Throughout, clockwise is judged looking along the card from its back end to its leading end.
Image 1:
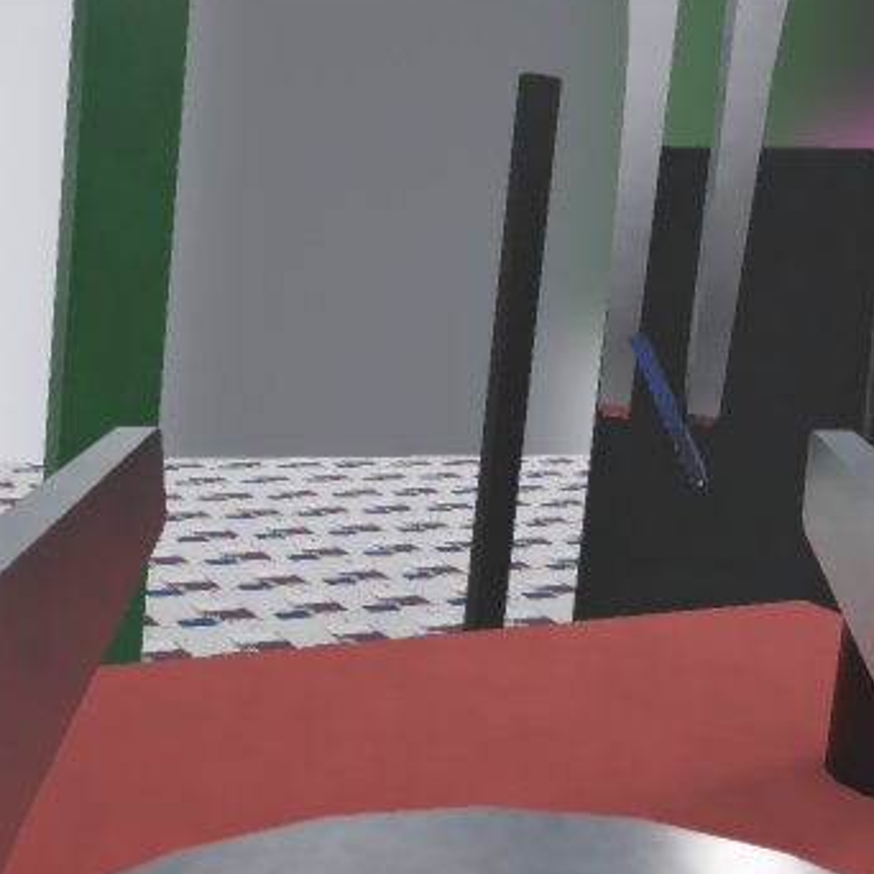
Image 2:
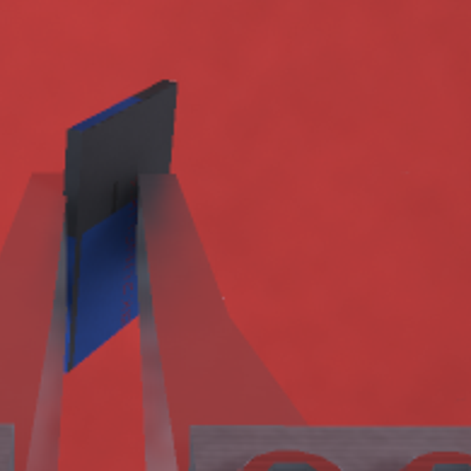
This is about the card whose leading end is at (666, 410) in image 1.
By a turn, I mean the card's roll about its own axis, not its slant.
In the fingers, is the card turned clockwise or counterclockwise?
Clockwise
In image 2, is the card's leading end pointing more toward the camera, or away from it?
Away
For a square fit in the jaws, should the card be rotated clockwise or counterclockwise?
Counterclockwise
